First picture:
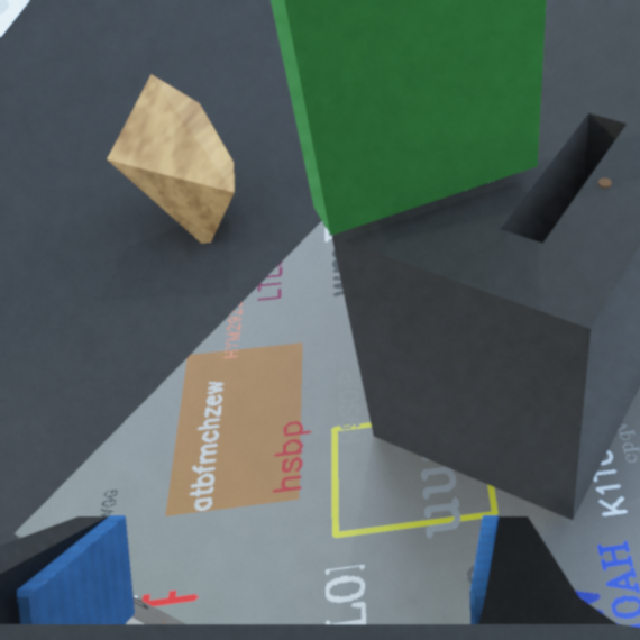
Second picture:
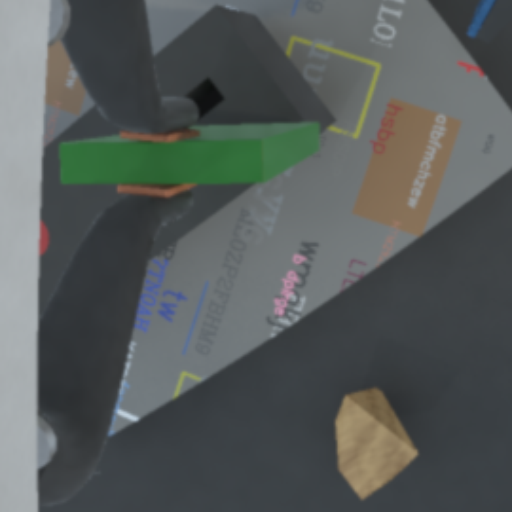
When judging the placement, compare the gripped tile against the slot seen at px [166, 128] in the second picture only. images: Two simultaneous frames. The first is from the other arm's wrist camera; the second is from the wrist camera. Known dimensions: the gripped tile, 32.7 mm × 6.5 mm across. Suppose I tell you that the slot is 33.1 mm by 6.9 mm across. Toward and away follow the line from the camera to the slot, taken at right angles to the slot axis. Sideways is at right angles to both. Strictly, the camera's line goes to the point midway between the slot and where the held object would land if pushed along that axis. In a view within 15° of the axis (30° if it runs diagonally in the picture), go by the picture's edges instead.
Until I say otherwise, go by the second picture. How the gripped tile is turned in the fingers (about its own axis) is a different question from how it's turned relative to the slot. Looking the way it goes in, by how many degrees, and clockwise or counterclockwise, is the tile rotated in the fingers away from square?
It's rotated 5° counterclockwise away from square.
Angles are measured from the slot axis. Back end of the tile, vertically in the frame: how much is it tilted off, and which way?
3°, up
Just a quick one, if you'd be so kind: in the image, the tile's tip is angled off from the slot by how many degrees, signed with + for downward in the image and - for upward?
+3°
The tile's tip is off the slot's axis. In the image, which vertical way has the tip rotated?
Down
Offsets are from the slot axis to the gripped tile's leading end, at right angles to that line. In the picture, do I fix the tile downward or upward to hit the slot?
Fix it upward in the picture.
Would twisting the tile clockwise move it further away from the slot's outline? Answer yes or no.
Yes
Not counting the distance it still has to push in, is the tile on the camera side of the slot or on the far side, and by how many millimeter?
On the camera side, 20.3 mm.
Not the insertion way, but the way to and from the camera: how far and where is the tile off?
20.3 mm too close to the camera
